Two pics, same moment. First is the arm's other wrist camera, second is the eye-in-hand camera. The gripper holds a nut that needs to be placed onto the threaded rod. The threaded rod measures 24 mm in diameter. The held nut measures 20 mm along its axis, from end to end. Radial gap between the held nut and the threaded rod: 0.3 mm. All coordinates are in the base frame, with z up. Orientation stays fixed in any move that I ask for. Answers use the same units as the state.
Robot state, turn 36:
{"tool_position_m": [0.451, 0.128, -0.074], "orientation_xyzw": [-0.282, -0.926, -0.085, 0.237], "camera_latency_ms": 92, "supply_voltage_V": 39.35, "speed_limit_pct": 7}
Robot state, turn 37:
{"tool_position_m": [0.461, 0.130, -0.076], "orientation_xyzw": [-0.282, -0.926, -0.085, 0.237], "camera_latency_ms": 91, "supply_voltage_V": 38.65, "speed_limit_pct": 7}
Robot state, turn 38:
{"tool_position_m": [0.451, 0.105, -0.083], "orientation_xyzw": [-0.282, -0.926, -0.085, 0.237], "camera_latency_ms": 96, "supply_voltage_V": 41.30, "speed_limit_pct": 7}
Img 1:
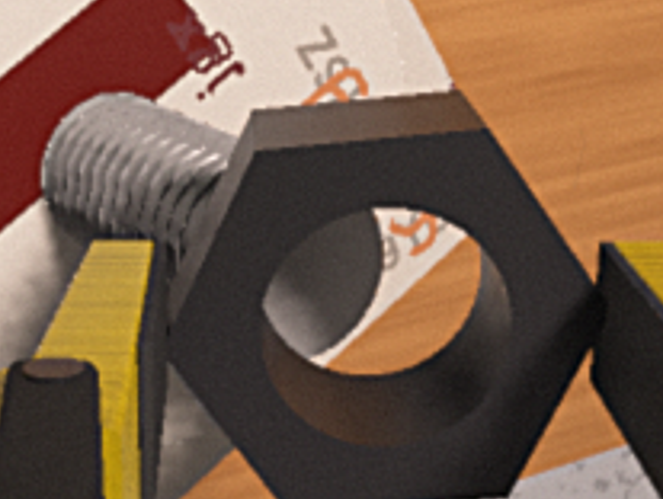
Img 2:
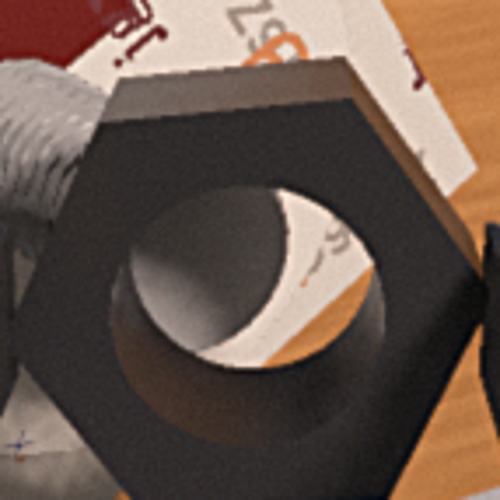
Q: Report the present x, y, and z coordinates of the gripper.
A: [0.451, 0.105, -0.083]
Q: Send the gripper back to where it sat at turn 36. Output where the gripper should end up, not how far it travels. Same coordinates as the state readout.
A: [0.451, 0.128, -0.074]
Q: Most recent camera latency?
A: 96 ms
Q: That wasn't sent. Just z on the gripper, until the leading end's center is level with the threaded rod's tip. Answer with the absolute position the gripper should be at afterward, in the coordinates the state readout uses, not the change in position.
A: [0.451, 0.105, -0.098]
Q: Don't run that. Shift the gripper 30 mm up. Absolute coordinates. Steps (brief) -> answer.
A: Now at [0.451, 0.105, -0.083]
Move by [0.000, 0.000, 0.030]
x: 0.451 + 0.000 = 0.451
y: 0.105 + 0.000 = 0.105
z: -0.083 + 0.030 = -0.053
=> [0.451, 0.105, -0.053]
